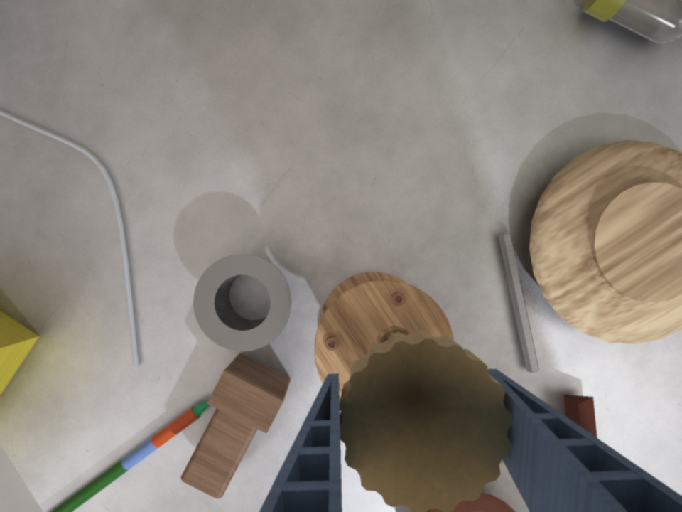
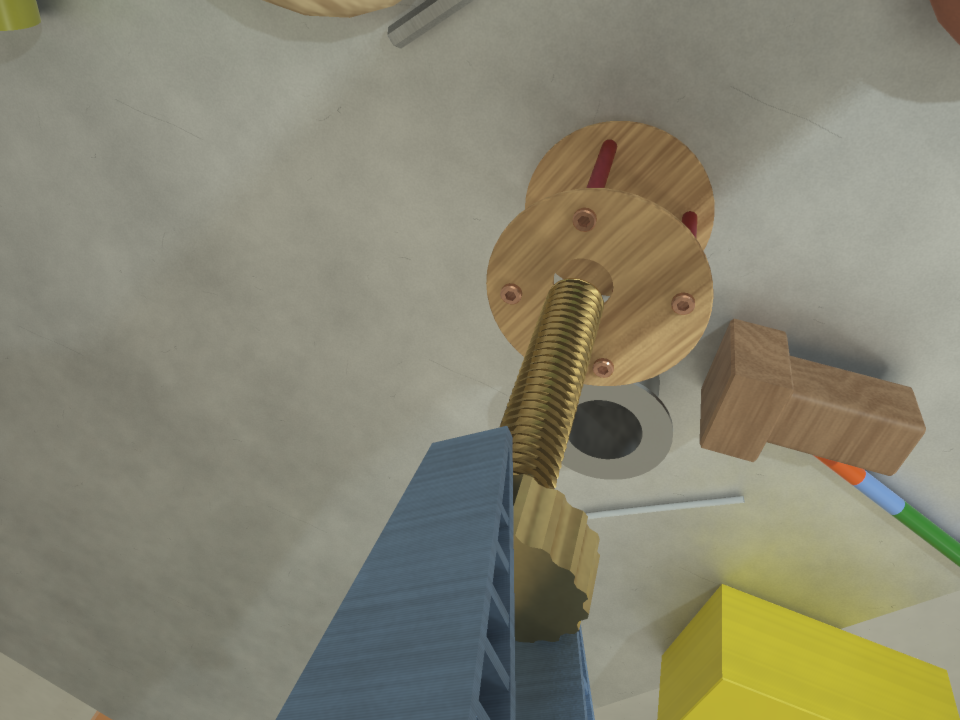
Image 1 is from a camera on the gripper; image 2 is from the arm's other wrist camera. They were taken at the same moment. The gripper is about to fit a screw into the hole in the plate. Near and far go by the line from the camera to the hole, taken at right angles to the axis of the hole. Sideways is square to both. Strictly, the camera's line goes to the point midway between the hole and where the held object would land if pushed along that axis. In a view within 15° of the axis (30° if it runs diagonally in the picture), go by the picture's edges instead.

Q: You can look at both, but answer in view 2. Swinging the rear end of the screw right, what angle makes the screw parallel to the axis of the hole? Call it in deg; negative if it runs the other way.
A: 0
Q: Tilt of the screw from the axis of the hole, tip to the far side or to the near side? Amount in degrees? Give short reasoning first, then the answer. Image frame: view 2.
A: If it were straight, the screw would be seen about 32° from end-on
It's seen about 38° from end-on
Its rear end leans 38 - 32 = 6° to the far side, so its tip points to the near side
Answer: Near side, 6°
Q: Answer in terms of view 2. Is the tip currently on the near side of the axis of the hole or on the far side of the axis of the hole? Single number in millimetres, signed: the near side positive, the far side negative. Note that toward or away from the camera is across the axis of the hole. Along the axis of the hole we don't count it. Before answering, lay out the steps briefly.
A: View 2: tip at (575, 300), hole at (582, 285)
View 1: tip at (396, 347), hole at (394, 344)
Let g be the gap along the axis, d the offset away from view 2's camera, and s the offset to the right in view 2
s ≈ -0.7 mm
In view 2 it looks 4.4 mm out along the axis: 0.51 g + 0.86 d = 4.4
In view 1 it looks 1.4 mm out along the axis: 0.27 g - 0.83 d + 0.49 s = 1.4
Solving: g = 7.9 mm, d = 0.5 mm
Answer: -0.5
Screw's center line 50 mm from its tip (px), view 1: (407, 377)
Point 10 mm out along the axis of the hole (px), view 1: (397, 350)
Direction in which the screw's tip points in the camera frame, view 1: [0.07, 0.02, 1.00]
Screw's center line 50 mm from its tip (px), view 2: (534, 430)
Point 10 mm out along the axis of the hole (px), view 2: (577, 304)
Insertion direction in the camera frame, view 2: [0.26, -0.58, 0.77]
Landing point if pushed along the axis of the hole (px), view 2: (579, 286)
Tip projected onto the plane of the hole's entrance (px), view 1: (394, 343)
